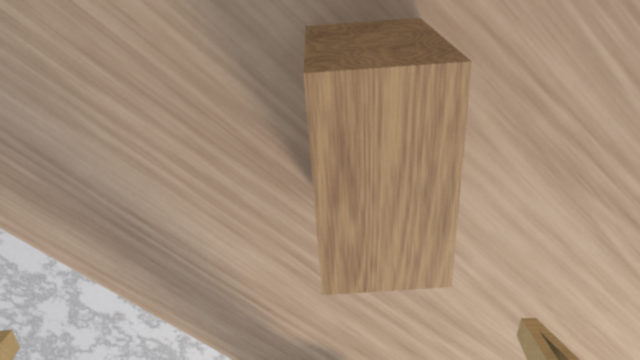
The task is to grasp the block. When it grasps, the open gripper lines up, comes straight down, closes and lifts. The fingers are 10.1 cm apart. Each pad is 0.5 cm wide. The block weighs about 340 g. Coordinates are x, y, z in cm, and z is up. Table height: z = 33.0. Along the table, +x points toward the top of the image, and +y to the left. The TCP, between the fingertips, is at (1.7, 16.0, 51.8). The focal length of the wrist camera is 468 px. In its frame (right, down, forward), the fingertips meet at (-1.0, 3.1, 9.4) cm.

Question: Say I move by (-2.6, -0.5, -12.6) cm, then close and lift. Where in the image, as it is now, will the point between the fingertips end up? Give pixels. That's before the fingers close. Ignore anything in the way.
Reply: (304, 165)

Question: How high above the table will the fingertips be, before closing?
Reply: 6.2 cm

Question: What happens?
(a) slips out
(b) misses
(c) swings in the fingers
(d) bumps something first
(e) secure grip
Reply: d

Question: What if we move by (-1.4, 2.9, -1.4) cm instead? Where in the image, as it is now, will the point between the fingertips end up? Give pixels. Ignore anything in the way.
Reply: (158, 330)

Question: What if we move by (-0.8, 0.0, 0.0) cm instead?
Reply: (270, 359)

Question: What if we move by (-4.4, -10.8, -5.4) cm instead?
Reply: (596, 301)

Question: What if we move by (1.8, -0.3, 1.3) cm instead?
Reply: (273, 316)
